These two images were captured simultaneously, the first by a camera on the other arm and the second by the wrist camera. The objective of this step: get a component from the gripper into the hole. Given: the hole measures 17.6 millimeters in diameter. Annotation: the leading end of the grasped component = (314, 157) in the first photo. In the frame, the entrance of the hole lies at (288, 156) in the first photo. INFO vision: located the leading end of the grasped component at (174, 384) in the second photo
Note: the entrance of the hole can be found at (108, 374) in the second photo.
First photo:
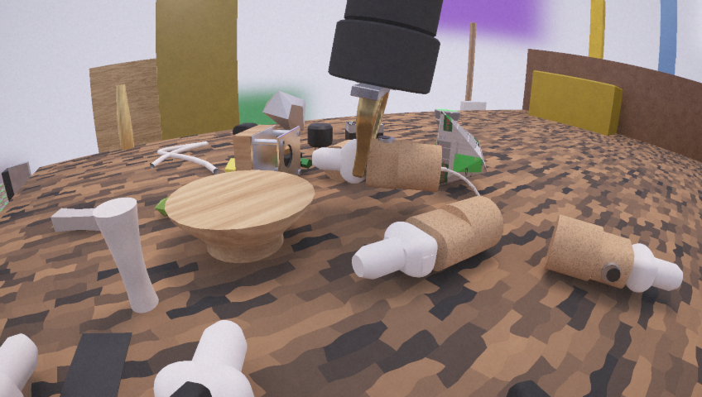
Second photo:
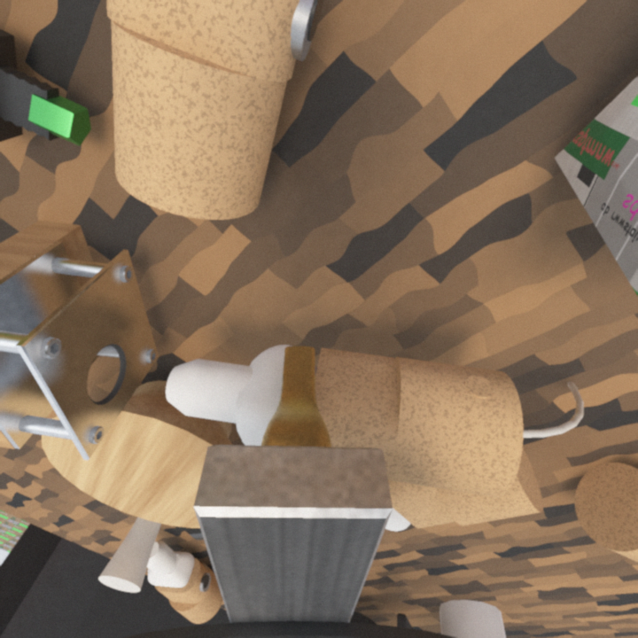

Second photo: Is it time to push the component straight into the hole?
Yes. It's lined up and straight, so guide it straight in.
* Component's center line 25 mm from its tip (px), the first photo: (345, 160)
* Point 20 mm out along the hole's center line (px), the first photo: (311, 157)
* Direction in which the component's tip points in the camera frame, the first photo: [-0.98, -0.10, 0.17]
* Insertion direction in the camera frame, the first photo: [-0.98, -0.10, 0.17]
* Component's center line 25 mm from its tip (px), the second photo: (253, 395)
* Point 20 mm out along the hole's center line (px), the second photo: (169, 383)
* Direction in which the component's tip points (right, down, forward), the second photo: [-0.99, -0.13, 0.07]
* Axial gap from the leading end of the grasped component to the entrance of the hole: 21.7 mm
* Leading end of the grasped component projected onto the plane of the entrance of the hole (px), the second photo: (108, 374)
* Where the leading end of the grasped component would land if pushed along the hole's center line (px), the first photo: (288, 156)
